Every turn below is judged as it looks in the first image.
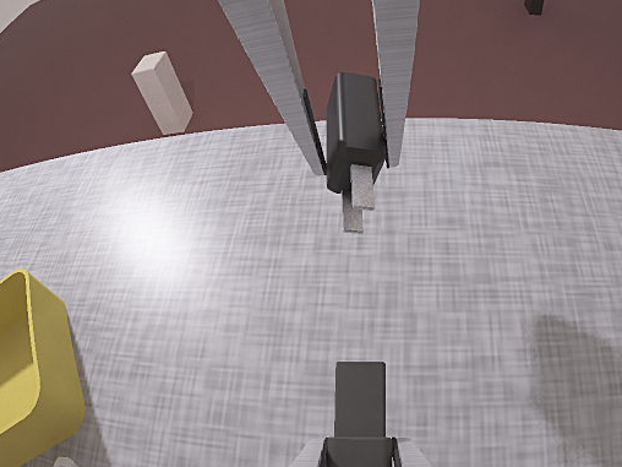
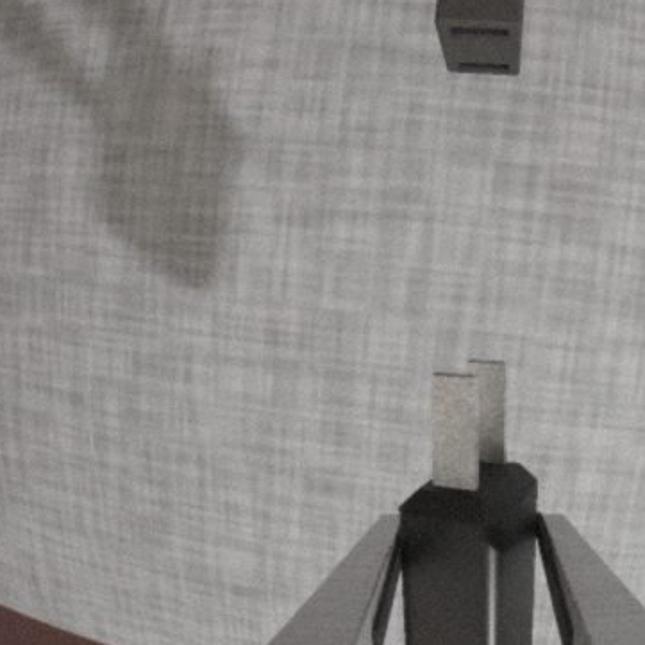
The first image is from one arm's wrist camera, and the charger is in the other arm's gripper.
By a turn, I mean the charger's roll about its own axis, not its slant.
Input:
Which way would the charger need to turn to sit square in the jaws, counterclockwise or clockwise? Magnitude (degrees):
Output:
Counterclockwise, 21°
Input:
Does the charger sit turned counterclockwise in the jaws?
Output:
No
